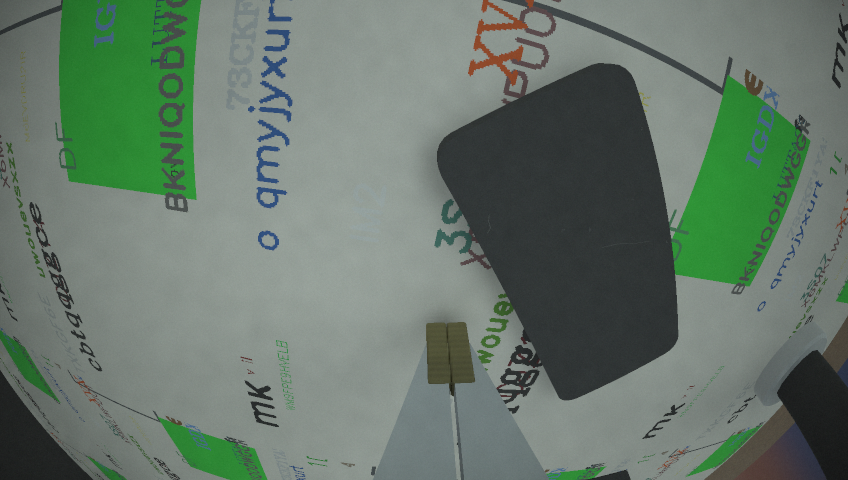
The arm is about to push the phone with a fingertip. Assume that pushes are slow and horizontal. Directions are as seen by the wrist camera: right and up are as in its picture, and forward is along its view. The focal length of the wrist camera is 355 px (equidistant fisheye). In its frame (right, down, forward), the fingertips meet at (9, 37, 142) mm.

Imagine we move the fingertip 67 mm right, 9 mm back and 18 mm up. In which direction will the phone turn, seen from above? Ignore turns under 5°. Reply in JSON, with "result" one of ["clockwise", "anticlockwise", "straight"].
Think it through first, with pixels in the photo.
The push goes from (445, 330) to (607, 284).
In the photo, it goes mostly right.
The center of mass is at (594, 272).
The push's line passes below the center of mass.
Pushing right, below the center of mass, turns it counterclockwise.
Answer: {"result": "anticlockwise"}
